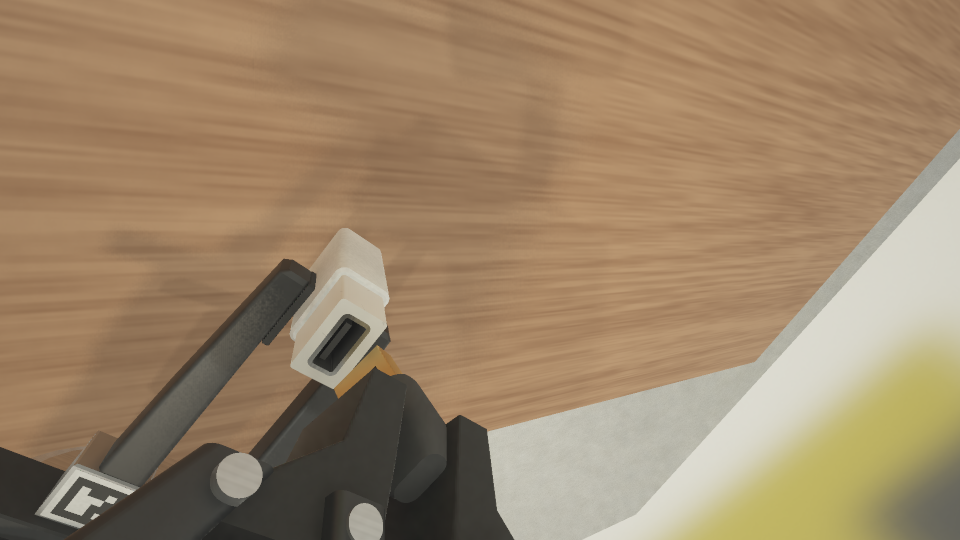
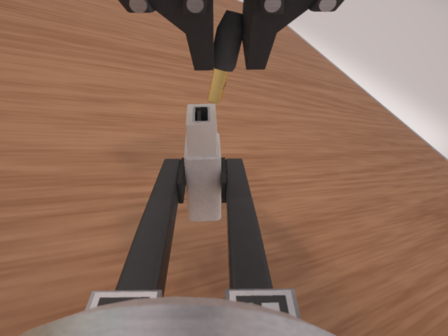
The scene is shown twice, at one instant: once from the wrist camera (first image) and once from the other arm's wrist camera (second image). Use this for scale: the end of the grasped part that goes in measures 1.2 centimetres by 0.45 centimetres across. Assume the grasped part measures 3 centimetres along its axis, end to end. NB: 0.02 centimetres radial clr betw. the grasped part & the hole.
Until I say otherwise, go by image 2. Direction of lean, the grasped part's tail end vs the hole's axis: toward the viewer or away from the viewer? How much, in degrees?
away, 8 deg
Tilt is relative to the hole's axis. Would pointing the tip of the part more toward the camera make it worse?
Yes
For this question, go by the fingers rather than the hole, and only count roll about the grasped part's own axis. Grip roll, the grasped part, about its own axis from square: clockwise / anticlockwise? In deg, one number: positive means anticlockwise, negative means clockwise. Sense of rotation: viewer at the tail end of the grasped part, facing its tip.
-11
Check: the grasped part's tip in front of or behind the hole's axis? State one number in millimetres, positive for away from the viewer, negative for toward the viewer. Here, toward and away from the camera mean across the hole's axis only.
0.3
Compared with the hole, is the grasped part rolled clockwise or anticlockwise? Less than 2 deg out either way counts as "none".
clockwise
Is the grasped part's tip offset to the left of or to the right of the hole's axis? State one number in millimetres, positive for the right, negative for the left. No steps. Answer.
5.5
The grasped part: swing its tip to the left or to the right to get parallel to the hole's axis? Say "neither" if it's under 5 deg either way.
right
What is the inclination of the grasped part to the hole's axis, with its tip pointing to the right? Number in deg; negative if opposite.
-13
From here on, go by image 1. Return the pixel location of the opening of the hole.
(339, 345)
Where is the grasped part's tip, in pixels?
(362, 371)
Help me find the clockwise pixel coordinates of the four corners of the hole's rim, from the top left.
(346, 317), (366, 328), (331, 372), (311, 362)
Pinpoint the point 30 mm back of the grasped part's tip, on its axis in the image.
(419, 476)
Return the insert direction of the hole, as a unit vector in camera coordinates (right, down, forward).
[-0.24, -0.36, 0.90]
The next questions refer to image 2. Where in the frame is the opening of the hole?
(201, 113)
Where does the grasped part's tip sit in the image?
(215, 99)
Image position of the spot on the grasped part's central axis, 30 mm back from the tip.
(234, 13)
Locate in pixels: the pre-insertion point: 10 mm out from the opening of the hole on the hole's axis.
(200, 88)
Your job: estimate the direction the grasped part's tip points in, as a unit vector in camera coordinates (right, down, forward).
[-0.22, 0.88, 0.43]
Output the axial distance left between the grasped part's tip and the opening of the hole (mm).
5.7 mm
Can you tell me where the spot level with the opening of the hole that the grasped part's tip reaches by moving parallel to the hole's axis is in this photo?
(215, 113)
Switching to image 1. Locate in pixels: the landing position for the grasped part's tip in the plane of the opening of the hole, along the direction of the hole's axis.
(361, 356)
